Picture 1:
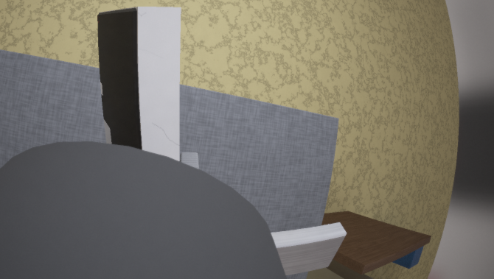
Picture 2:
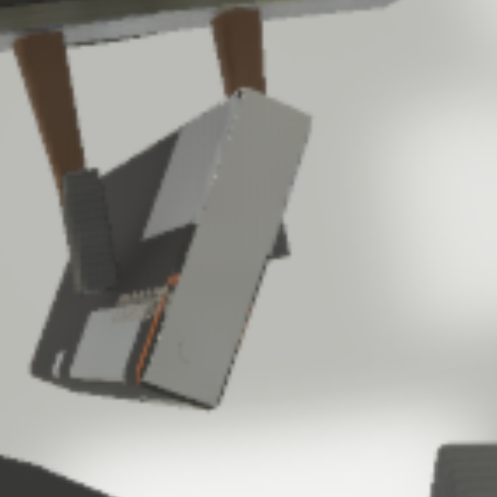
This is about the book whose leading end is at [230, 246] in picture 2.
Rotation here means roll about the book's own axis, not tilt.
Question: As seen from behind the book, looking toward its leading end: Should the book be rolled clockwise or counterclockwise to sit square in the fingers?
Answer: clockwise

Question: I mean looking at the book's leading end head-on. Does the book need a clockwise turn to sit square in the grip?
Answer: no

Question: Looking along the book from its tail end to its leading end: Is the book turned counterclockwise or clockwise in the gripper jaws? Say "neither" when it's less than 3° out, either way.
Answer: counterclockwise
